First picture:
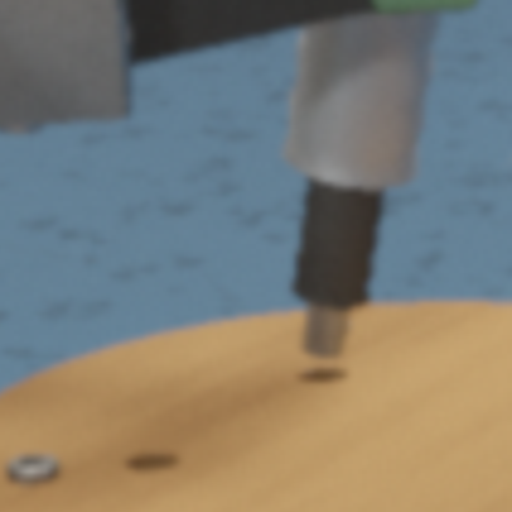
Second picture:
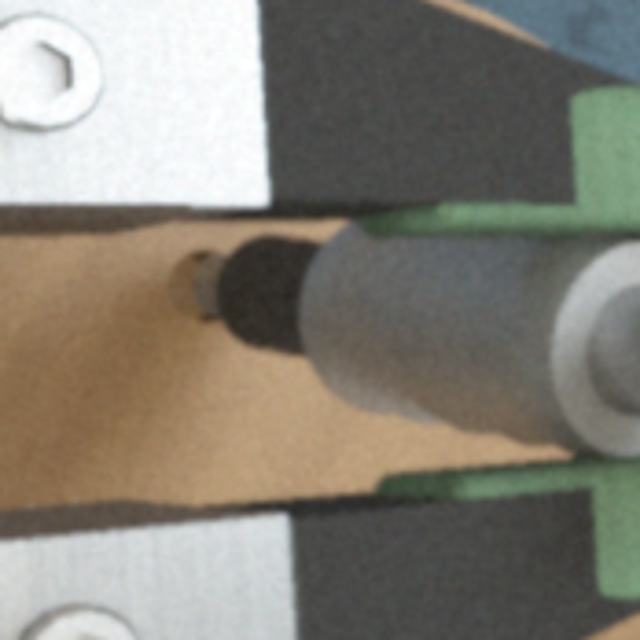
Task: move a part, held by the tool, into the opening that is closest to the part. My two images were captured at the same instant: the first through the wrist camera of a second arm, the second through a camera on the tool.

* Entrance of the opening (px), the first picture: x=323, y=374
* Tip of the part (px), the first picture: x=322, y=350
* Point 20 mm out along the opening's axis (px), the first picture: x=310, y=151
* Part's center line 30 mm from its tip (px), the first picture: x=370, y=23
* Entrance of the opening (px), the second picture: x=207, y=285
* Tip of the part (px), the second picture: x=220, y=284
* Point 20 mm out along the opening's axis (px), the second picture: x=338, y=268
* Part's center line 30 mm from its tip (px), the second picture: x=533, y=333
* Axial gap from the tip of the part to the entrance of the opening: 2 mm
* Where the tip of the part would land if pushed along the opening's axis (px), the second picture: x=207, y=286
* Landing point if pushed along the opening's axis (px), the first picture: x=323, y=374
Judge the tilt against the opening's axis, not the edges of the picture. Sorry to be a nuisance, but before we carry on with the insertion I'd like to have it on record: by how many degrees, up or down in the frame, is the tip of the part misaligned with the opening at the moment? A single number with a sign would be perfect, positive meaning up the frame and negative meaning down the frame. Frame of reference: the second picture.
+9°
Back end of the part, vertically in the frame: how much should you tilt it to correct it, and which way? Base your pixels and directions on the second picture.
9°, up
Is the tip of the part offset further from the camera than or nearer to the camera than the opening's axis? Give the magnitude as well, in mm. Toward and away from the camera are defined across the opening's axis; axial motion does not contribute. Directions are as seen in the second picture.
0 mm
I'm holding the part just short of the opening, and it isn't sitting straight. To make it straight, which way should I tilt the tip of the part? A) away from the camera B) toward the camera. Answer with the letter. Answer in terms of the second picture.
A
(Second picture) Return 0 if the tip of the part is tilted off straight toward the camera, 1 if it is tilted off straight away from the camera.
0
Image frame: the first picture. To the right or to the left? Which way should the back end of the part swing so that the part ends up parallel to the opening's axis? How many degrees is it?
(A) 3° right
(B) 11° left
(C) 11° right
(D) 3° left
B
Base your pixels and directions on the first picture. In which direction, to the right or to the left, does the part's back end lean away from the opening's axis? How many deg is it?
Right, 11°
